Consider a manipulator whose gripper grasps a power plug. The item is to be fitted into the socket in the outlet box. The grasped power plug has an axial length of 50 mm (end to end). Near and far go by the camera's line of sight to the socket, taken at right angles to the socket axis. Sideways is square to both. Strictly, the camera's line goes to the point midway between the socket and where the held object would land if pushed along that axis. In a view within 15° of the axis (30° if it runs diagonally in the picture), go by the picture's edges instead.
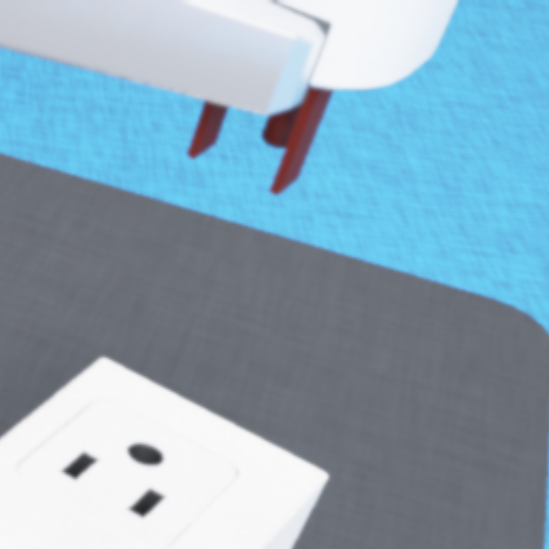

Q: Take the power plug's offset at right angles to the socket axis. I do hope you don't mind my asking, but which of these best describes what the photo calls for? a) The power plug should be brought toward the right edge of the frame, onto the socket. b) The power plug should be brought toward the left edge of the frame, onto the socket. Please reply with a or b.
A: b
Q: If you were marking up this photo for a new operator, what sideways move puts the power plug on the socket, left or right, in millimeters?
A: Left, 1.1 mm
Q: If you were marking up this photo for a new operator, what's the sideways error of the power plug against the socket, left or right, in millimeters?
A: Right, 1.1 mm
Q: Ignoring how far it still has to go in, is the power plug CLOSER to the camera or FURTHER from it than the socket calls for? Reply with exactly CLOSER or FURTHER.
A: FURTHER
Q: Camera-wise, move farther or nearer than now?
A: Nearer
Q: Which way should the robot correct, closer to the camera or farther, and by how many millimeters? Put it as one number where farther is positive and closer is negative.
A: -6.4 mm
